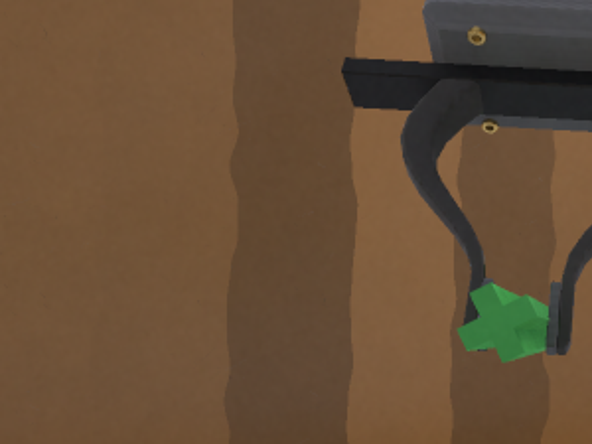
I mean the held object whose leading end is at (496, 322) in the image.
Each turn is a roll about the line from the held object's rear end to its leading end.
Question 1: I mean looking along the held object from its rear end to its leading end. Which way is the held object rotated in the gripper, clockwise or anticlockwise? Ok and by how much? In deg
29° clockwise
